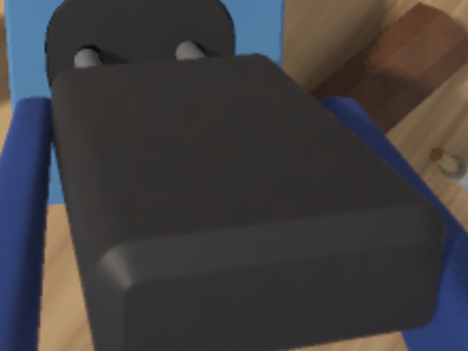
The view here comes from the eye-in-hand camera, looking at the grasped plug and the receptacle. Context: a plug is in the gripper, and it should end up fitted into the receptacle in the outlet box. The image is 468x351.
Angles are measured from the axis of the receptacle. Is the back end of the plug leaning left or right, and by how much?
Right, 10°

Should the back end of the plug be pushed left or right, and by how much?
Left, 10°

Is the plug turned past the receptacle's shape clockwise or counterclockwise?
clockwise

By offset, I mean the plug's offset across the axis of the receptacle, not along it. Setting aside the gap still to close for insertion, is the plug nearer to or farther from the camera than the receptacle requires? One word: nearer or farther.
nearer

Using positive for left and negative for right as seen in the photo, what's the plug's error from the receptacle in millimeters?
+0.7 mm

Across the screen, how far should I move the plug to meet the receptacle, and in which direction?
0.7 mm to the right
